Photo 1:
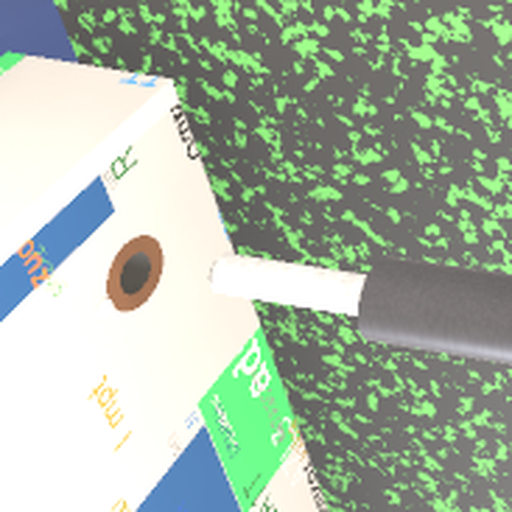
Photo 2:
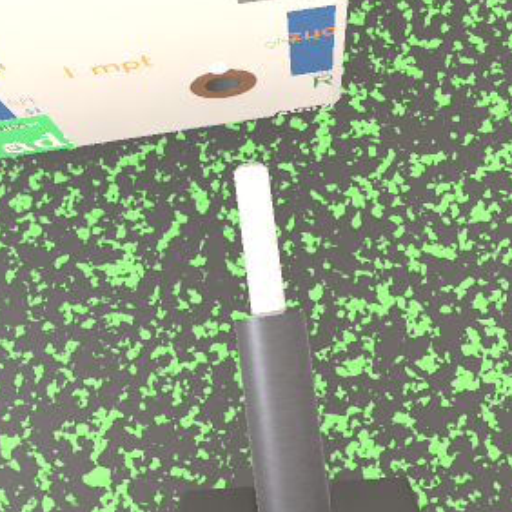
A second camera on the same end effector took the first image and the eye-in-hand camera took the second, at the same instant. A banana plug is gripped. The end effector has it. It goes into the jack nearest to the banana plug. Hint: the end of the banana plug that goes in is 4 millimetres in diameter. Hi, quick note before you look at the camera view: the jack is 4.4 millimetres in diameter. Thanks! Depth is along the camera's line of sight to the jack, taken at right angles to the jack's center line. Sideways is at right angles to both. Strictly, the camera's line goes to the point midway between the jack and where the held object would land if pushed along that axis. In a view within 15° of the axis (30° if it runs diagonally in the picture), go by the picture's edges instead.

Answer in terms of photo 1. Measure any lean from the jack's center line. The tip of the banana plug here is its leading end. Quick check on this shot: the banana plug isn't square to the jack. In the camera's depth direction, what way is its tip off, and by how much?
Toward the camera, 4°
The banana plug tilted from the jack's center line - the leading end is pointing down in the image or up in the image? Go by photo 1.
down
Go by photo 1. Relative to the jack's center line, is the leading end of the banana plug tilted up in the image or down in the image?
down
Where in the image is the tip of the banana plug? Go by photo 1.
[217, 272]
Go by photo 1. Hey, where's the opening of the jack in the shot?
[135, 273]
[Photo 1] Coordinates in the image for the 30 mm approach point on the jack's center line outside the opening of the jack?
[385, 328]
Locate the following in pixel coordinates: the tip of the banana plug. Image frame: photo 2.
[249, 165]
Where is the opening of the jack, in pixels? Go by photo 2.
[223, 84]
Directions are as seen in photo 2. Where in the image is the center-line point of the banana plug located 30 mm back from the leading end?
[283, 420]
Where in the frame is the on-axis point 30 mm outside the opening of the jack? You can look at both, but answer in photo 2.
[262, 334]
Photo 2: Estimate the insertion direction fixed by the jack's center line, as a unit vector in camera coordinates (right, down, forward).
[-0.16, -0.98, 0.15]
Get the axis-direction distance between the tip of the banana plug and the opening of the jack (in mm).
9.9 mm
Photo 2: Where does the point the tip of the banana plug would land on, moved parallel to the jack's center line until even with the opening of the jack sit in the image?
[237, 85]
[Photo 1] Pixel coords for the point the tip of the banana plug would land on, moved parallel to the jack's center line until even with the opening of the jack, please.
[138, 255]
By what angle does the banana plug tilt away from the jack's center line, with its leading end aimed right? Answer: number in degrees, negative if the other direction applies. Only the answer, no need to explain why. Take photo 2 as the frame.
1
